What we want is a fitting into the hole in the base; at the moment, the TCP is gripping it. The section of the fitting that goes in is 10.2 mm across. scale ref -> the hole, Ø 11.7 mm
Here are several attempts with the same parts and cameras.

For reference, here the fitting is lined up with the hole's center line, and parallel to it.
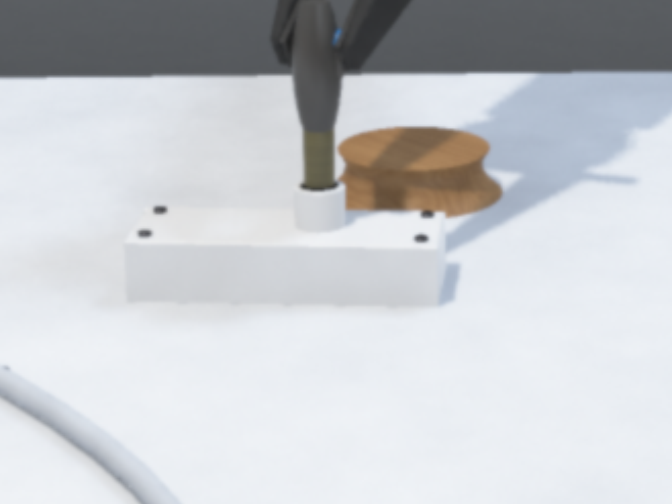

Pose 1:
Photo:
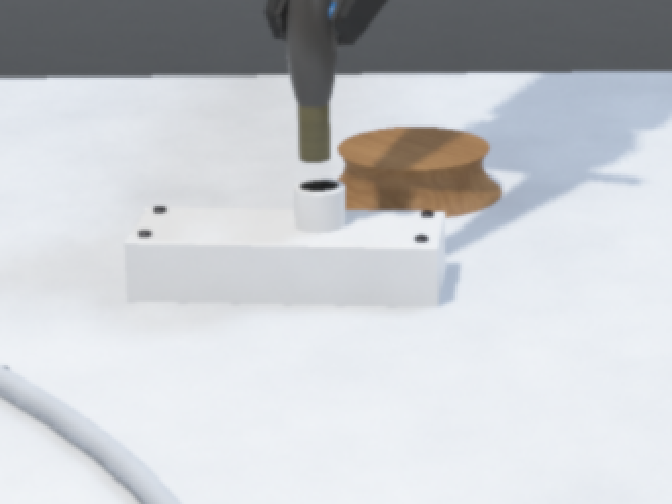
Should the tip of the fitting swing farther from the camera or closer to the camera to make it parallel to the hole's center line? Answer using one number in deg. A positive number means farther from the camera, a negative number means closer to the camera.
0

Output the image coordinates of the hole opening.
(319, 185)
